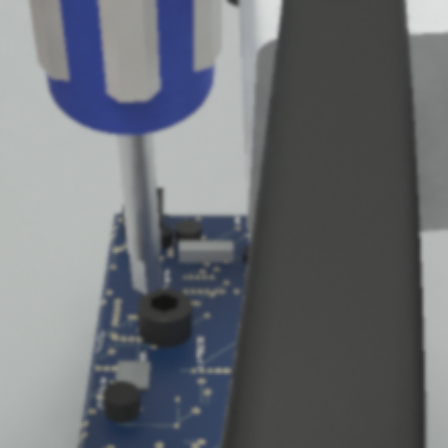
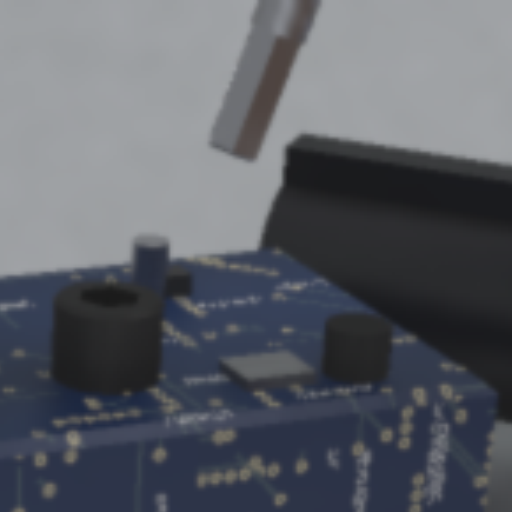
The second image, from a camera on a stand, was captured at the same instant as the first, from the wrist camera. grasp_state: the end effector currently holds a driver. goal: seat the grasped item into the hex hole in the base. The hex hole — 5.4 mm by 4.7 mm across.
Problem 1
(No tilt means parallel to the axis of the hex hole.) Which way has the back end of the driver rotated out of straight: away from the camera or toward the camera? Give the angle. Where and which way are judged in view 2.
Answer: Away from the camera, 9°
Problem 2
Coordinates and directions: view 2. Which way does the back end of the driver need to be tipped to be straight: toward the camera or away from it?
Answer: The back end needs to be tipped toward the camera.
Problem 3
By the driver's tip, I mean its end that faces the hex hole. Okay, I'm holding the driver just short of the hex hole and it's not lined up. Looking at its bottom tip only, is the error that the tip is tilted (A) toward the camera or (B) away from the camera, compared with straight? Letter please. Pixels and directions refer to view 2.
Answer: A
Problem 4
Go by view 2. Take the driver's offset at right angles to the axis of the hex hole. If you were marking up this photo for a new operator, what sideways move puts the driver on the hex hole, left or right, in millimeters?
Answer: Left, 9.2 mm
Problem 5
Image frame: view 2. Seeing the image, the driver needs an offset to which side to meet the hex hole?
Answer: The left
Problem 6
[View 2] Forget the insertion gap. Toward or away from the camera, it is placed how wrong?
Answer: Too far away from the camera
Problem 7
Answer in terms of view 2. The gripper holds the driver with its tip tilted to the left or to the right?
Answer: The tip is tilted to the left.
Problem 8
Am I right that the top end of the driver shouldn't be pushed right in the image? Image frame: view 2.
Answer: Yes
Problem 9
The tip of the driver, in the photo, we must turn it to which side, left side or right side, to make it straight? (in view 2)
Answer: right
